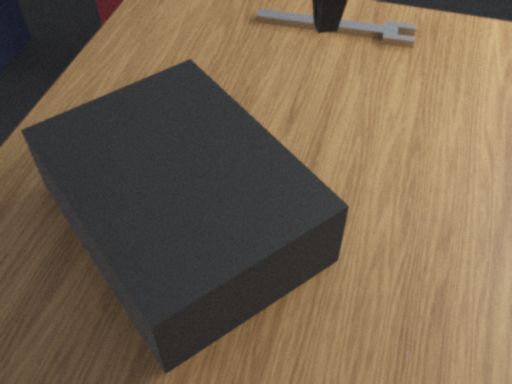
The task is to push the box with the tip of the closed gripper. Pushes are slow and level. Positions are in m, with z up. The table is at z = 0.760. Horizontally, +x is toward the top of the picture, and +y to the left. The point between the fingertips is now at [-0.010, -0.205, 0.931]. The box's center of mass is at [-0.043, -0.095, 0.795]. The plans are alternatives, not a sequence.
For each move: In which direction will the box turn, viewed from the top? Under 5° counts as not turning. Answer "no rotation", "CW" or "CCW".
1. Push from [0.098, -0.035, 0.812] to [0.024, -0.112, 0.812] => CW
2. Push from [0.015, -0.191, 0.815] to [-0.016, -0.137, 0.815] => no rotation
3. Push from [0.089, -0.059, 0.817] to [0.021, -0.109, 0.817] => CW
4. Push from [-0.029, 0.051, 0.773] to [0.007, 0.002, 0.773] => CW
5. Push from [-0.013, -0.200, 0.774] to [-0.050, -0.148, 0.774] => CW
